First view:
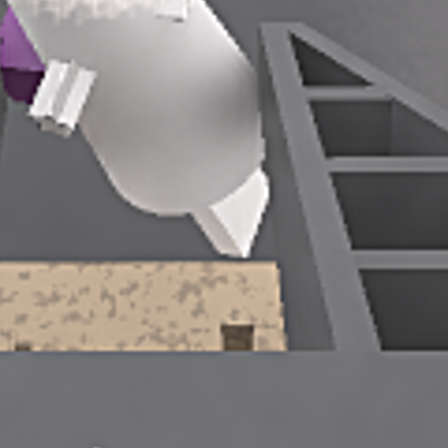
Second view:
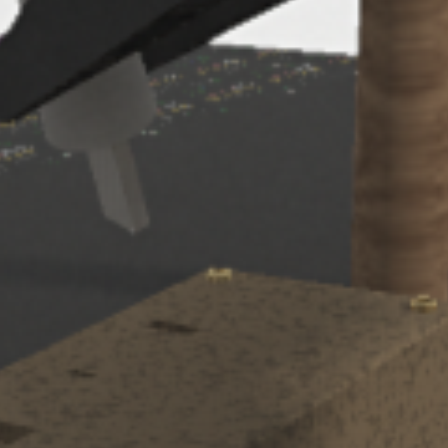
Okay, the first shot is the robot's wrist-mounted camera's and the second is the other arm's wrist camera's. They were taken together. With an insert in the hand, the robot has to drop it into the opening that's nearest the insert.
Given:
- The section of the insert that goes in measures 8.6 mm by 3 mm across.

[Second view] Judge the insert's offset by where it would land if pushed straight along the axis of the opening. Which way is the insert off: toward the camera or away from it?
Away from the camera, 5.2 mm.
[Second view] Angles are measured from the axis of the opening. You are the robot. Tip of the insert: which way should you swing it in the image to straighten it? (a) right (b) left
b
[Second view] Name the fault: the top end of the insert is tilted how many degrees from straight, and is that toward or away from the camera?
17 degrees toward the camera
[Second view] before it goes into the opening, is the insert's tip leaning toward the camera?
no
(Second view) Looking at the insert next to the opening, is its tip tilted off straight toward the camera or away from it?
Its tip is tilted off away from the camera.
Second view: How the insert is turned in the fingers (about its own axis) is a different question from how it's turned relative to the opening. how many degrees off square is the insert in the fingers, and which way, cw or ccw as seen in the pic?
21° cw
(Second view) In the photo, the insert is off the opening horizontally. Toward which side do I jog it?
The right side
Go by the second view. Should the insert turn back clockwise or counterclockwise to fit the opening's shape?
counterclockwise
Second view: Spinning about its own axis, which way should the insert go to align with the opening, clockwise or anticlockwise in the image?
It should go anticlockwise.
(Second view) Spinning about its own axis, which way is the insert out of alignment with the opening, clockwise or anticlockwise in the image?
It's out clockwise.
